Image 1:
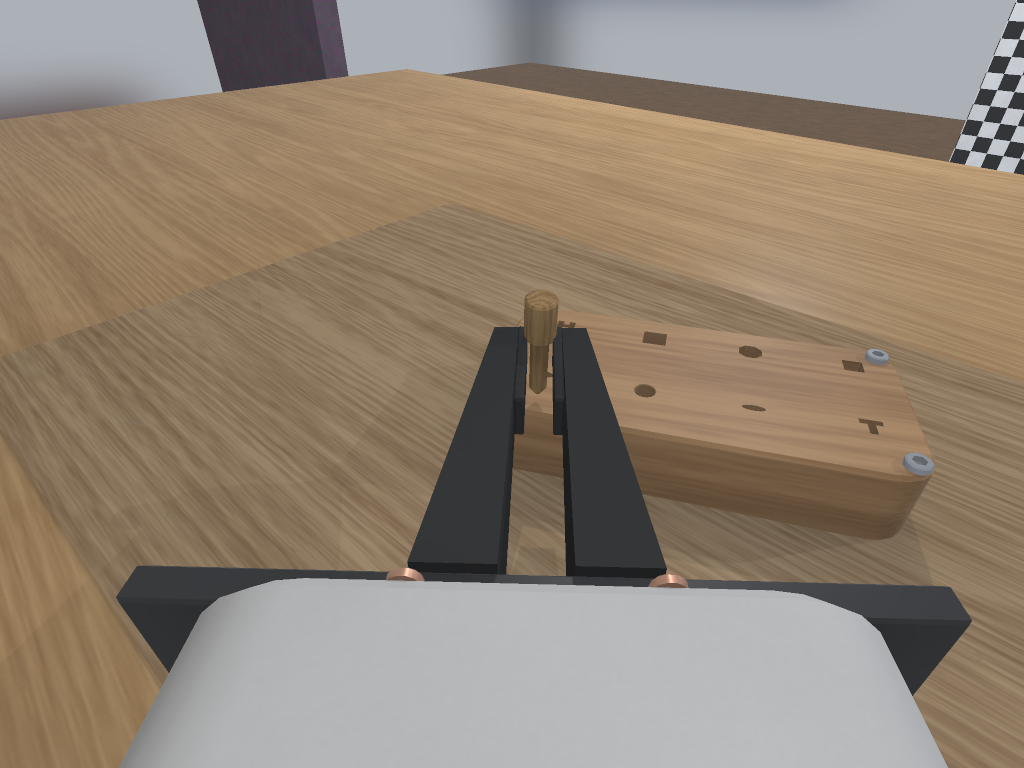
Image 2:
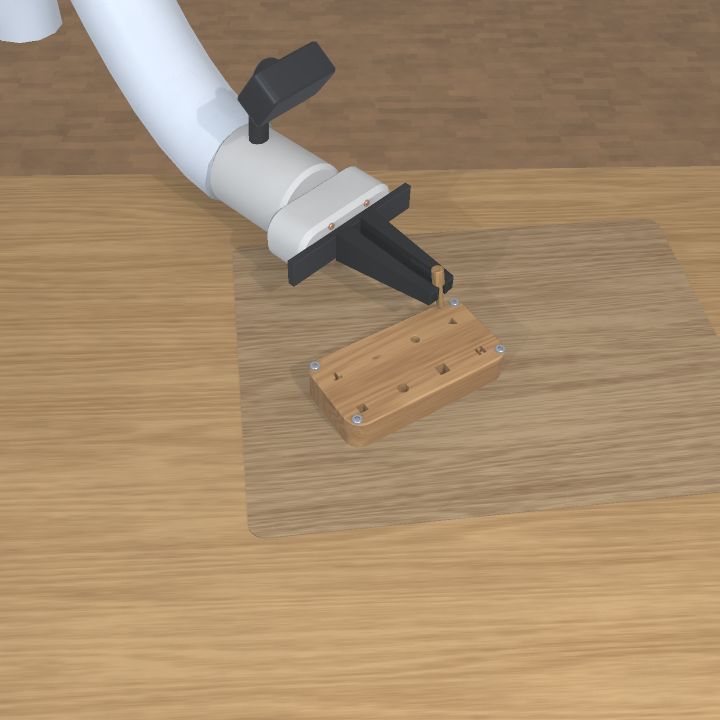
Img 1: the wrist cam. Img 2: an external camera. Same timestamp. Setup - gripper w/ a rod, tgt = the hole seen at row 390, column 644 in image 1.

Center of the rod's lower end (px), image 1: [537, 392]
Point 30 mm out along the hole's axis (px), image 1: [659, 295]
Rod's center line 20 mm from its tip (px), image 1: [539, 337]
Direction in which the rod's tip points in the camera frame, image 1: [-0.01, 0.69, 0.72]
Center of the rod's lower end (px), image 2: [440, 308]
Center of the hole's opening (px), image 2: [415, 339]
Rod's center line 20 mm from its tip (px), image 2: [438, 284]
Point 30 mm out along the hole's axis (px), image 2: [418, 305]
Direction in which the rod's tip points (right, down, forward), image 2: [0.12, 0.73, 0.67]
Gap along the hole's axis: 2.3 mm
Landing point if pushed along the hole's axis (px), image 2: [440, 310]
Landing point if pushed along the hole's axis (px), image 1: [537, 399]
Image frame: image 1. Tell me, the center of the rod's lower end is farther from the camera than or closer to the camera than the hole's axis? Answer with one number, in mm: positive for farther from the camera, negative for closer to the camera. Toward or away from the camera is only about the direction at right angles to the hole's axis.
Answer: -8.3
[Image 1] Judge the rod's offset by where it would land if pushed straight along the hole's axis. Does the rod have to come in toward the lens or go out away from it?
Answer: out
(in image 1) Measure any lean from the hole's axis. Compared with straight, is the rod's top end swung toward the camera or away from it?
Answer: The top end is swung toward the camera.
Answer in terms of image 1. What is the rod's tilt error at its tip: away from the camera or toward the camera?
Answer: The tip is off by 10° away from the camera.
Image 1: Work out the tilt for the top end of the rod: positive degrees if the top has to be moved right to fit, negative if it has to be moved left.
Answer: -2°
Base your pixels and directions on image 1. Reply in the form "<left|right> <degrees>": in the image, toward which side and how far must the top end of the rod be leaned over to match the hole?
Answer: left 2
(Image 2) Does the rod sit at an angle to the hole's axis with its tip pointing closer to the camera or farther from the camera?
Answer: Closer
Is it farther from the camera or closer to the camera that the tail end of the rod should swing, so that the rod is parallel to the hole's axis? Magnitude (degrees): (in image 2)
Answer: 5 deg closer
